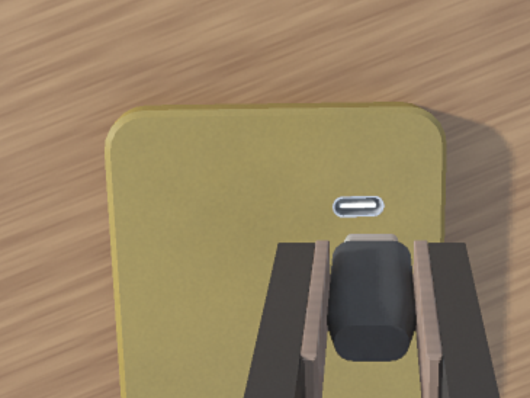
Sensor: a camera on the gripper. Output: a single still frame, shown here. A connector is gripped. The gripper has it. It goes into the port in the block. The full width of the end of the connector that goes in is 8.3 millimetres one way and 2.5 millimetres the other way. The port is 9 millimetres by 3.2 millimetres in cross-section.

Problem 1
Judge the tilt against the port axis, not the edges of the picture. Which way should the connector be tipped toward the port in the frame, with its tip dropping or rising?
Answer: dropping
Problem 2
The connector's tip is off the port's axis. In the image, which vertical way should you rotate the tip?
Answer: Down
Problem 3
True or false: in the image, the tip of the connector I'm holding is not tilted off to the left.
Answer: True
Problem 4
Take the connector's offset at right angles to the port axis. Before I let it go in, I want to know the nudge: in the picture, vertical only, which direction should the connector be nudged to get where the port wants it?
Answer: Down
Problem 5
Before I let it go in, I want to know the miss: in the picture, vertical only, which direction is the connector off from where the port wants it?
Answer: Up
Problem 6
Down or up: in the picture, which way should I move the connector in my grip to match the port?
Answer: down
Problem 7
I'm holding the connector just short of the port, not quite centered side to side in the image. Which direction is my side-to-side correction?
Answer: Rightward.
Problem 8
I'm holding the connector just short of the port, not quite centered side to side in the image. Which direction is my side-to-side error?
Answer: Leftward.
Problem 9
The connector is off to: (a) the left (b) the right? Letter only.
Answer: a
